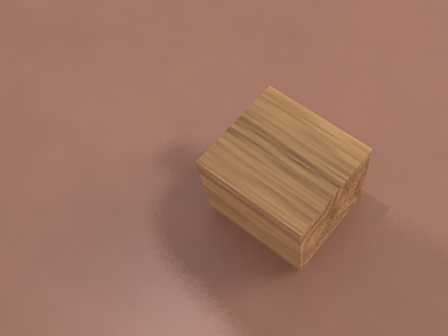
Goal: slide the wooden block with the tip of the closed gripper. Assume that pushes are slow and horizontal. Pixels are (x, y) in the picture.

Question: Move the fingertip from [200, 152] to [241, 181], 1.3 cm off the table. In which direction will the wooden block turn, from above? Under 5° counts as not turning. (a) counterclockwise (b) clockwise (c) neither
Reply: a

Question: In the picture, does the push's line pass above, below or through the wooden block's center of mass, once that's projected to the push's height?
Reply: Below it

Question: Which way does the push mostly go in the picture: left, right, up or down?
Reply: right
